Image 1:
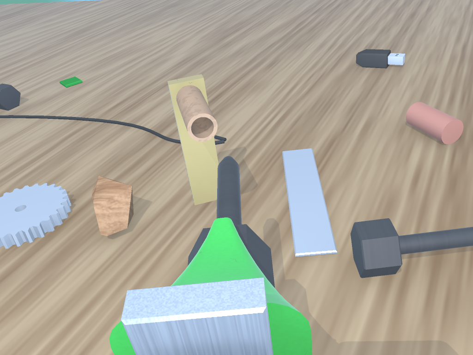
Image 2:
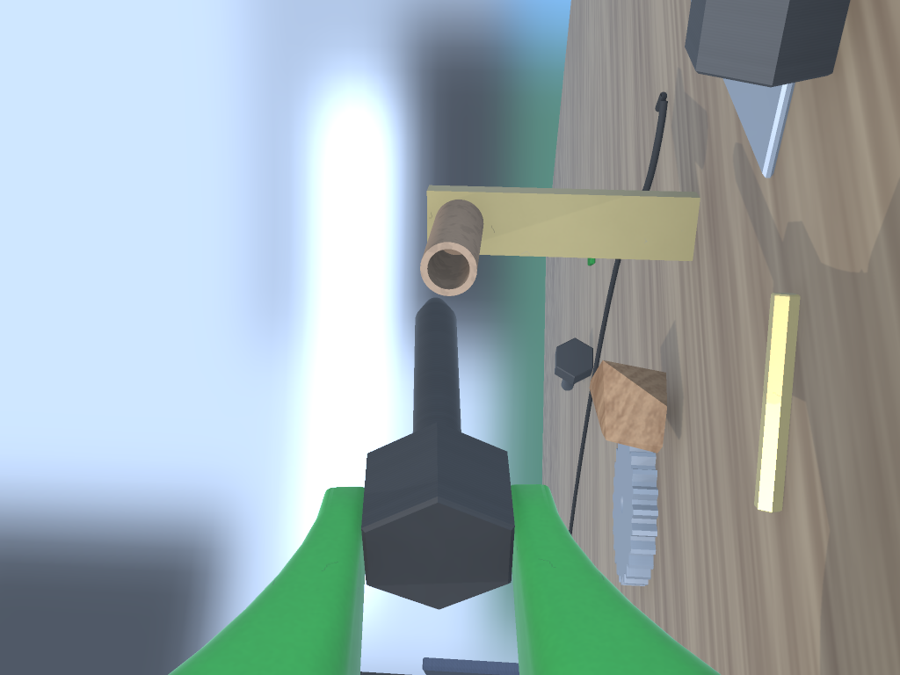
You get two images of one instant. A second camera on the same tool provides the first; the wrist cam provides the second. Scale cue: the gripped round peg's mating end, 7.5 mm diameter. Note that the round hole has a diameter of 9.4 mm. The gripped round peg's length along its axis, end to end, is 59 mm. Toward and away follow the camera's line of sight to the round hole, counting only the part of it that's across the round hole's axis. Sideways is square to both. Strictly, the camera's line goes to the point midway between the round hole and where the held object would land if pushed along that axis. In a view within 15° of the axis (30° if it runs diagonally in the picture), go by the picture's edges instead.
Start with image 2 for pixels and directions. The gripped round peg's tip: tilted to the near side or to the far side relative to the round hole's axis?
Near side
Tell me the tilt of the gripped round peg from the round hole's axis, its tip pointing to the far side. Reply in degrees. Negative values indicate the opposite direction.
-12
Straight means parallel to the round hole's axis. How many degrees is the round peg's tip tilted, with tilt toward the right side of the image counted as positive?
-8°
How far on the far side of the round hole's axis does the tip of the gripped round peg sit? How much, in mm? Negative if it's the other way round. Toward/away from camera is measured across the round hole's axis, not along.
-3.7
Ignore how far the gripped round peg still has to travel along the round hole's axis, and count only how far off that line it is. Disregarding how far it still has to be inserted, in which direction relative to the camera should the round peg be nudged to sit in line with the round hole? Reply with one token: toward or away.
away
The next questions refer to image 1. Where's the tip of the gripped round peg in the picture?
[228, 160]
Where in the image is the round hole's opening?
[202, 127]
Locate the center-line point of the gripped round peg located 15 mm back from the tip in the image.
[228, 186]
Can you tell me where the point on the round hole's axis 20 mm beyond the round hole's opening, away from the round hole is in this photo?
[211, 148]
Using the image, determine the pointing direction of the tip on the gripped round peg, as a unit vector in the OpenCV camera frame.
[-0.02, -0.60, 0.80]
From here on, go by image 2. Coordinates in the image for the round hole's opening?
[448, 269]
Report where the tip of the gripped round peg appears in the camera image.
[435, 306]
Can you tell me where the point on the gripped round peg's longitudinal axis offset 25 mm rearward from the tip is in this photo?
[436, 393]
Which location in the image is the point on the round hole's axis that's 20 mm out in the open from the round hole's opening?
[440, 302]
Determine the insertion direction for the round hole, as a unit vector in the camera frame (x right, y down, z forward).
[0.07, -0.40, 0.91]
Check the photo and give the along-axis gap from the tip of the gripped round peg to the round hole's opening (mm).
31.7
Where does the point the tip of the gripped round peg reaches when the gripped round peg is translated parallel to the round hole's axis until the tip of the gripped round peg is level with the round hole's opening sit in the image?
[448, 252]
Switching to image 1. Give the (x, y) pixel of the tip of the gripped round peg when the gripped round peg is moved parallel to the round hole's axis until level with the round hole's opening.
[211, 125]
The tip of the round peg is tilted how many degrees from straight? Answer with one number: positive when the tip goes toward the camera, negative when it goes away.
+2°
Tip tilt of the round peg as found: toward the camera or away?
As found, the tip is tilted 2° toward the camera.
